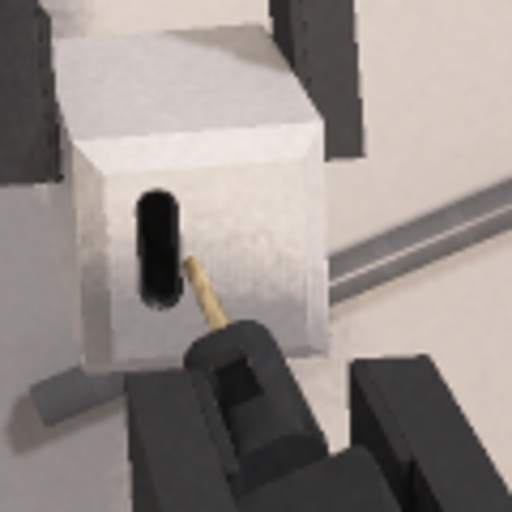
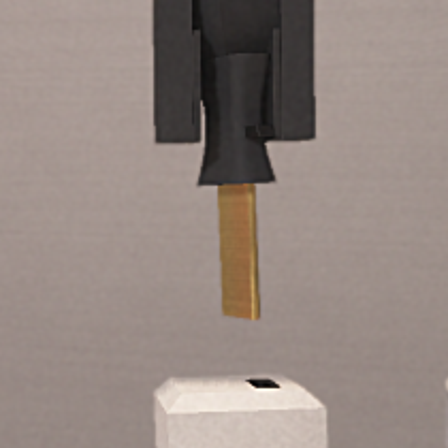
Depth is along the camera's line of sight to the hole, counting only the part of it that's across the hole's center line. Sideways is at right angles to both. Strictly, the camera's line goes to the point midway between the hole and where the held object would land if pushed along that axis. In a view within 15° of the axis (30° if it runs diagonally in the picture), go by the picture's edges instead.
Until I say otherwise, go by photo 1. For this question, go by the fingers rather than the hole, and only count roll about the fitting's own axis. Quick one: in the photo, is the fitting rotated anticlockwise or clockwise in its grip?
It's rotated anticlockwise in its grip.
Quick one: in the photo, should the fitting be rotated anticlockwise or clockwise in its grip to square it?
It should be rotated clockwise in its grip.
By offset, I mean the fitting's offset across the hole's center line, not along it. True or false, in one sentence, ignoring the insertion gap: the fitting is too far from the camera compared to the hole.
True, it is too far from the camera.
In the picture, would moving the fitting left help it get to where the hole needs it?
Yes
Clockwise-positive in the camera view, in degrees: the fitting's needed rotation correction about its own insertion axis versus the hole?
23°
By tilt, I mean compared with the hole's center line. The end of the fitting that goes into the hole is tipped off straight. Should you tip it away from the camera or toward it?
toward
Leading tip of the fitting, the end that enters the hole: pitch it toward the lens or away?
Toward the lens
